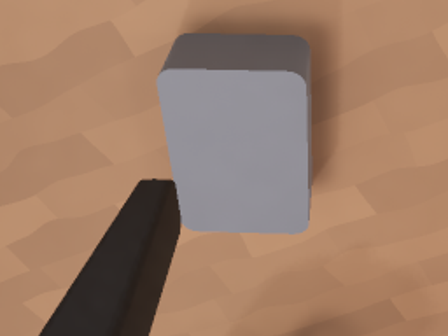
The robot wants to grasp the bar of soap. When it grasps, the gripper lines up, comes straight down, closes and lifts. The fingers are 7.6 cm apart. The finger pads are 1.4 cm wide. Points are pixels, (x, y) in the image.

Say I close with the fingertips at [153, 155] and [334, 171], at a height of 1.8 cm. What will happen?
It's held firmly, and lifts cleanly.
